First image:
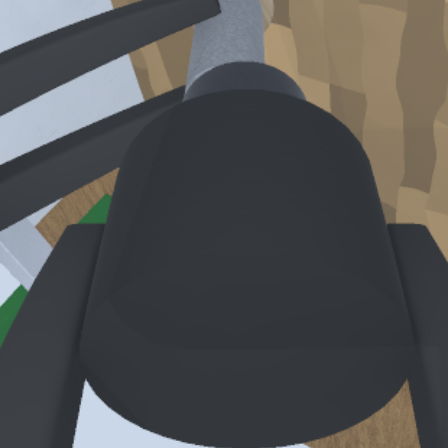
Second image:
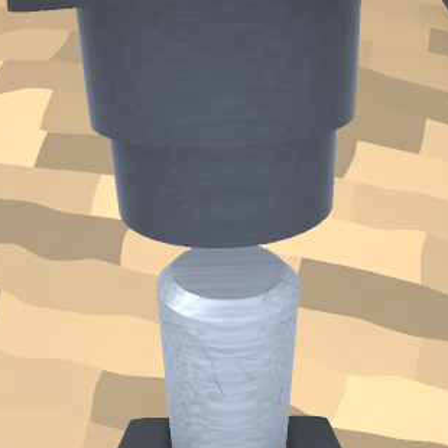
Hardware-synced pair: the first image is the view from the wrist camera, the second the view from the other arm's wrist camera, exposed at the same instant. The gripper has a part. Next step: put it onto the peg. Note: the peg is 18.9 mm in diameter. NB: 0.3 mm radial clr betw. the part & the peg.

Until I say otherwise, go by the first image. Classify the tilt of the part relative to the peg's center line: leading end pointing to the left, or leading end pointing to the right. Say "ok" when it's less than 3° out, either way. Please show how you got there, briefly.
Leading end at (244, 117)
50 mm back along its center line: (246, 294)
If it were straight, that would be at (243, 302)
The difference has a component of 2.4 px to the right
At about 6.49 px/mm, that's 2.4 / 6.49 = 0.4 mm
Its rear end leans asin(0.4 / 50) = 0° that way
Answer: ok
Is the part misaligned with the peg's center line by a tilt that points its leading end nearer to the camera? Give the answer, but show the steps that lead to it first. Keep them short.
Leading end at (244, 117)
50 mm back along its center line: (246, 294)
If it were straight, that would be at (243, 302)
The difference has a component of 7.9 px nearer to the camera
At about 4.05 px/mm, that's 7.9 / 4.05 = 2.0 mm
Its rear end leans asin(2.0 / 50) = 2° that way, so its leading end points further from the camera
Answer: no
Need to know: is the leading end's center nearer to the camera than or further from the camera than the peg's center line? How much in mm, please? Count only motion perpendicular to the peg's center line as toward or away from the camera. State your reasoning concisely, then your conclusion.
The first image: leading end at (244, 117), peg at (225, 106)
The second image: leading end at (225, 200), peg at (228, 268)
Let g be the gap along the axis, d the offset away from the first image's camera, and s the offset to the right in the first image
s ≈ 4.3 mm
In the first image it looks 2.3 mm out along the axis: 0.55 g + 0.83 d - 0.02 s = 2.3
In the second image it looks 9.0 mm out along the axis: 0.86 g - 0.2 d + 0.47 s = 9.0
Solving: g = 7.6 mm, d = -2.2 mm
Answer: nearer, 2.2 mm
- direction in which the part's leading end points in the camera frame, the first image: [-0.01, -0.70, 0.72]
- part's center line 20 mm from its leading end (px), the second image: (220, 50)
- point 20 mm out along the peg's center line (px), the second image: (228, 121)
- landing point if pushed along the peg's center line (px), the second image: (225, 250)
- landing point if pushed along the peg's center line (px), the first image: (244, 98)
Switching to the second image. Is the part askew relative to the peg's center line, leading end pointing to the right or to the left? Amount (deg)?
right, 2°
